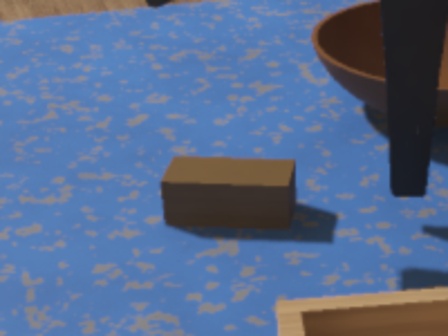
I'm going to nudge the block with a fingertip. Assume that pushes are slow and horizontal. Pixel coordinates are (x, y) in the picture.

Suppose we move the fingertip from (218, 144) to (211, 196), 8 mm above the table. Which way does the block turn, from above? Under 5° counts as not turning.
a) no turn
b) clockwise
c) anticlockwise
c
